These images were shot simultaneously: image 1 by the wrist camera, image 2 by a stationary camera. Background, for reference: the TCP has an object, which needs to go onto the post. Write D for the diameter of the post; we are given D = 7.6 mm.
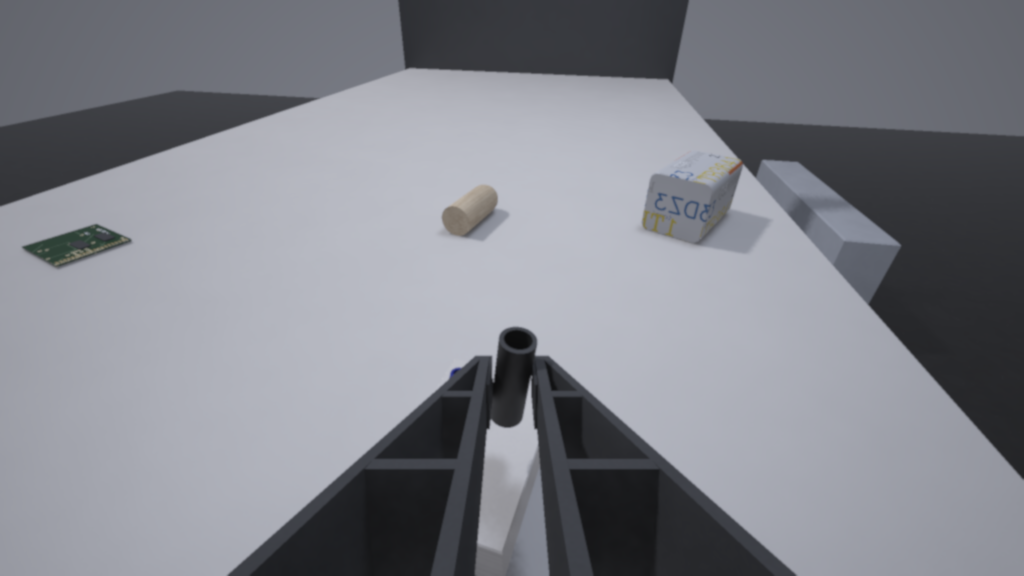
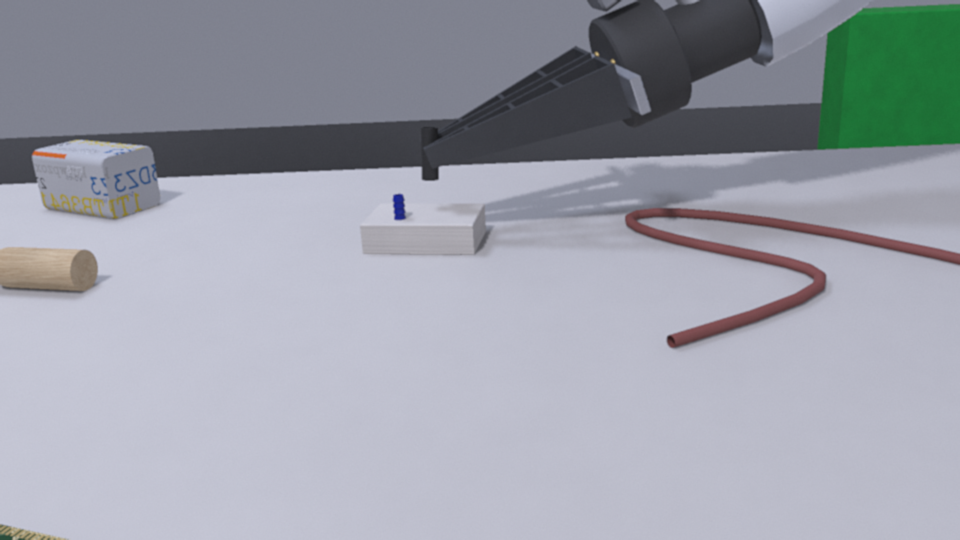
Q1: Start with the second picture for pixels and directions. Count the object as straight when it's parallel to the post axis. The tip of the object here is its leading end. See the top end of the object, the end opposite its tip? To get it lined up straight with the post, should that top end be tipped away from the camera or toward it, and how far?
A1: Toward the camera, 5 degrees.
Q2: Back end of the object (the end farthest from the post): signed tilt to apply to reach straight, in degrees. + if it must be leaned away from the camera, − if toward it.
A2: -5°
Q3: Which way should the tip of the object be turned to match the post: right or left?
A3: Right
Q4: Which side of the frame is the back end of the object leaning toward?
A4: Right
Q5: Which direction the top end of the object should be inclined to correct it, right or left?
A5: It should be inclined to the left.
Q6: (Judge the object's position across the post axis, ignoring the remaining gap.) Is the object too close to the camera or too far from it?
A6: Too far
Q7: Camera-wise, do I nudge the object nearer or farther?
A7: nearer
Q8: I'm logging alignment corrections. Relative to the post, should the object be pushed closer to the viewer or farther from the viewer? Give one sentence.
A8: It should be pushed closer to the viewer.
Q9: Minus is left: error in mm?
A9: 19.9 mm
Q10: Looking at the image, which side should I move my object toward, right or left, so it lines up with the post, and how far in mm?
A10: Left, 19.9 mm
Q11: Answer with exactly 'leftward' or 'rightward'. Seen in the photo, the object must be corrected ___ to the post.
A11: leftward
